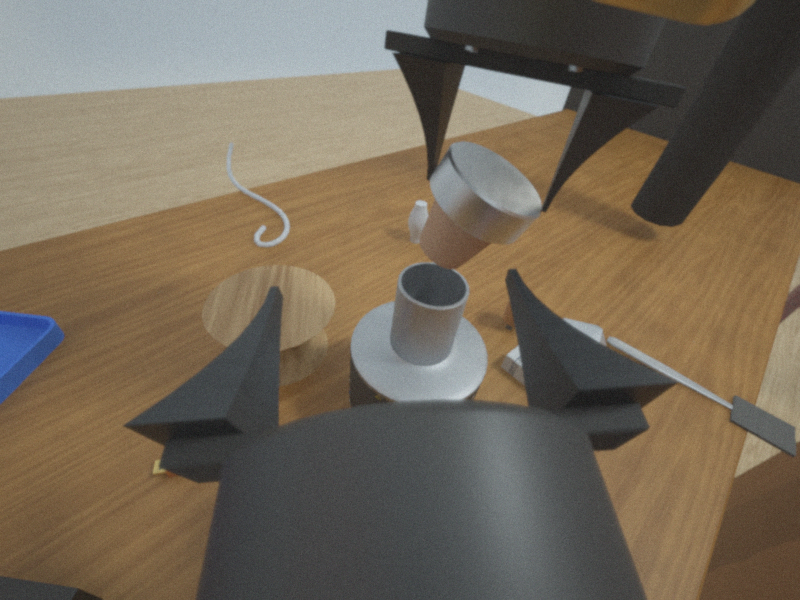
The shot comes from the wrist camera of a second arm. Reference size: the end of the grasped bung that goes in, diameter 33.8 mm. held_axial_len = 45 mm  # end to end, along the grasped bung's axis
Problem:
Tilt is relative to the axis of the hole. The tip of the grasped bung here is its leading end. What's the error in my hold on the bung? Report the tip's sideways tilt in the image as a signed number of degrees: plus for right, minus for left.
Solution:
-21°

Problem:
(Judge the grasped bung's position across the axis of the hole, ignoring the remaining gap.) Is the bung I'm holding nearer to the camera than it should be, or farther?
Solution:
It's farther than it should be.

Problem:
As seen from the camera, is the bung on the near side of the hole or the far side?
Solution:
far

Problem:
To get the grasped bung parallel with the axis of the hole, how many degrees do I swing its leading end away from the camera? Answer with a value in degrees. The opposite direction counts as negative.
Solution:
-3
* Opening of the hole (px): [433, 283]
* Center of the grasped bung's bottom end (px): [441, 249]
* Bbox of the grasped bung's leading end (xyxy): [419, 231, 462, 269]
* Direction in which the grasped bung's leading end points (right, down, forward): [-0.44, 0.58, 0.69]
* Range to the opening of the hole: 19.2 cm
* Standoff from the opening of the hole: 17.4 mm
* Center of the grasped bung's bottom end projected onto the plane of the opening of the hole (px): [435, 276]
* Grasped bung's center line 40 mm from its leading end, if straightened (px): [458, 172]
